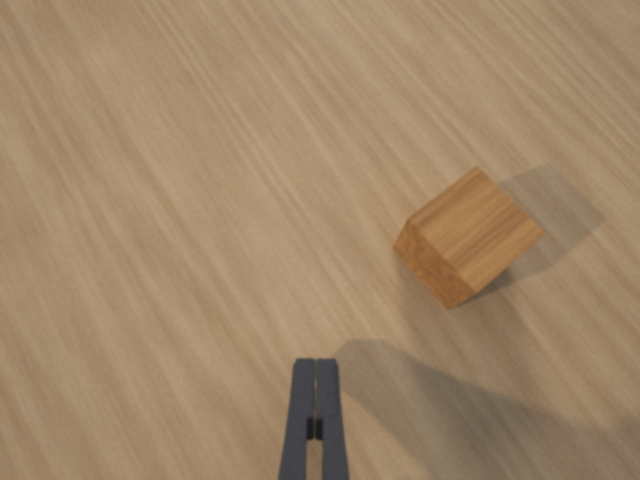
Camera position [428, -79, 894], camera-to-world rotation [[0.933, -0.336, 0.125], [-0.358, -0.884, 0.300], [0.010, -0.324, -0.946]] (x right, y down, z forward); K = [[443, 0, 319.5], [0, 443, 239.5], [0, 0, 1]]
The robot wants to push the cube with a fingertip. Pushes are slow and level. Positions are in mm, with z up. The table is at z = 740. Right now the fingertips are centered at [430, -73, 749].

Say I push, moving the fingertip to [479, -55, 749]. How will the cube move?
It slides along with almost no turn.

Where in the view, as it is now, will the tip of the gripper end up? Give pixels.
[431, 264]

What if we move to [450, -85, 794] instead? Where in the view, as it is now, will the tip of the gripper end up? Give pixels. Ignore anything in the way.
[424, 382]

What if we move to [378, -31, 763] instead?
[103, 295]

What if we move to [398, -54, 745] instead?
[203, 351]

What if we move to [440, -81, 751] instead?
[353, 382]
